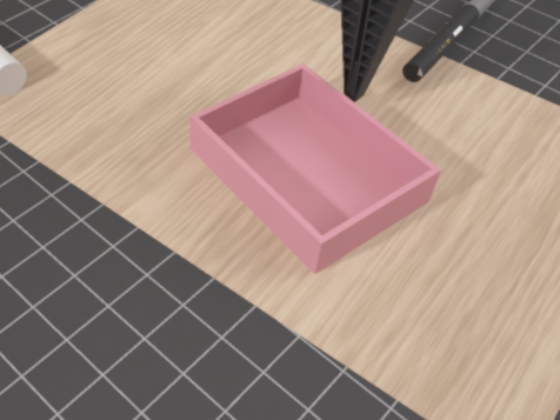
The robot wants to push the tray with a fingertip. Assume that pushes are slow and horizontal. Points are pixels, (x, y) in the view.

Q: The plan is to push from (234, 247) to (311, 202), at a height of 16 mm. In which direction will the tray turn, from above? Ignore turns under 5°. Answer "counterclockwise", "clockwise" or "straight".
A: counterclockwise
